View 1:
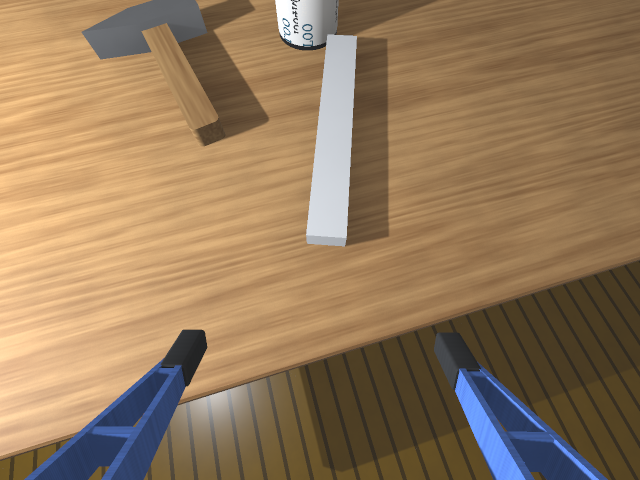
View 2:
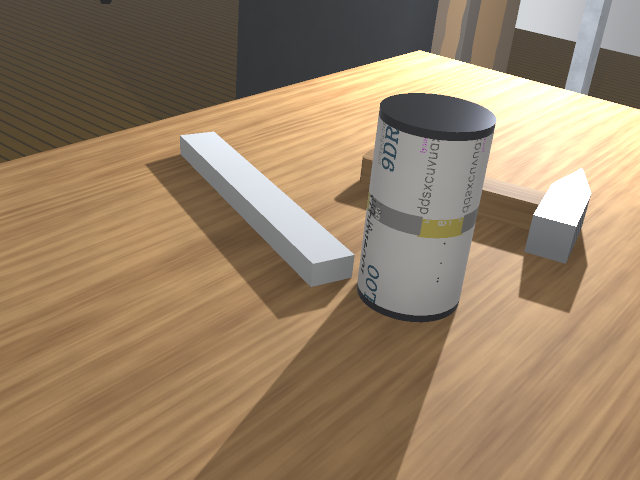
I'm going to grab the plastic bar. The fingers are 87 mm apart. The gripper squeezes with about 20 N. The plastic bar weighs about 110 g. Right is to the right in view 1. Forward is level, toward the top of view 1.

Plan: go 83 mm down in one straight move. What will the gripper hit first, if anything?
Nothing
